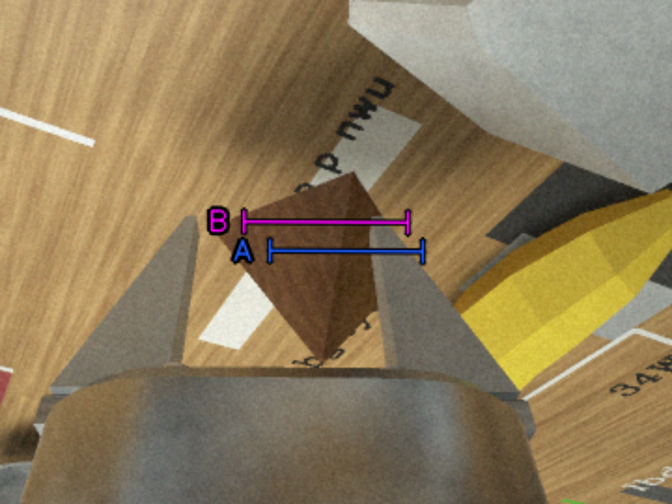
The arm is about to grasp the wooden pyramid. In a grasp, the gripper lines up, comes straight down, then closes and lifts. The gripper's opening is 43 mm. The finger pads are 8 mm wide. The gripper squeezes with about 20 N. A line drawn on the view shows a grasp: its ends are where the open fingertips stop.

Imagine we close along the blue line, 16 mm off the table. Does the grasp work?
No
